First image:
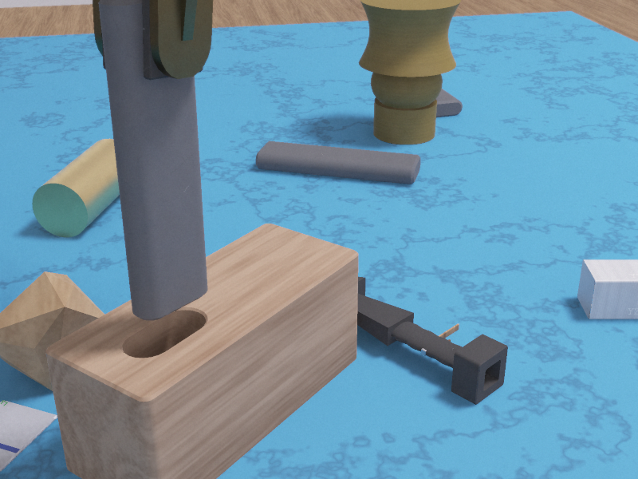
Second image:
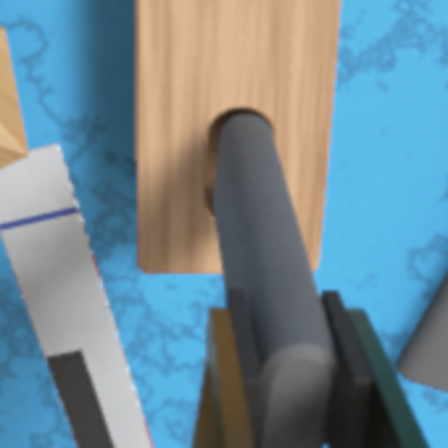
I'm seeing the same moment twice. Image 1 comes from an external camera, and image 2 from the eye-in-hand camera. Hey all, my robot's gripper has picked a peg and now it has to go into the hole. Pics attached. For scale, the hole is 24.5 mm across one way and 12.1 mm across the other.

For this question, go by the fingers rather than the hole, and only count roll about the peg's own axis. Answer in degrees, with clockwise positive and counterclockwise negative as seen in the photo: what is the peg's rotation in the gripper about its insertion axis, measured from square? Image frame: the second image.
+4°
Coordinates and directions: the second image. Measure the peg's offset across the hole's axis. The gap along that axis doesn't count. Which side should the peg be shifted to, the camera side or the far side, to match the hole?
The far side, 3 mm.
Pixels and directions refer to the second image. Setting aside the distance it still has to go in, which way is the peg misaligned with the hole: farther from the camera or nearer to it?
Nearer
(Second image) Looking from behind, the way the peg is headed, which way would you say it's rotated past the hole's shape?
Clockwise.
